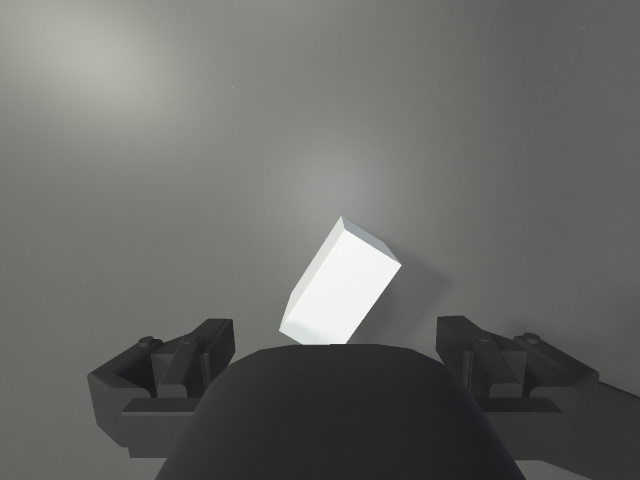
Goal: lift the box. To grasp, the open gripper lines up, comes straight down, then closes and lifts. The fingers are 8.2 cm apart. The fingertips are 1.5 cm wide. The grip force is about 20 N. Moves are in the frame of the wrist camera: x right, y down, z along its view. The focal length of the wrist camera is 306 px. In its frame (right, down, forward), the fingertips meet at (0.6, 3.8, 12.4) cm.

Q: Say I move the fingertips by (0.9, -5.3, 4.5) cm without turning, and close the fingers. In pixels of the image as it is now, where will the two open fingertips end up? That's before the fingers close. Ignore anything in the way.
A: (272, 215) and (420, 212)

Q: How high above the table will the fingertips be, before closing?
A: 2.1 cm

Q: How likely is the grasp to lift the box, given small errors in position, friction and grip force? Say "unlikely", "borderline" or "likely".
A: unlikely
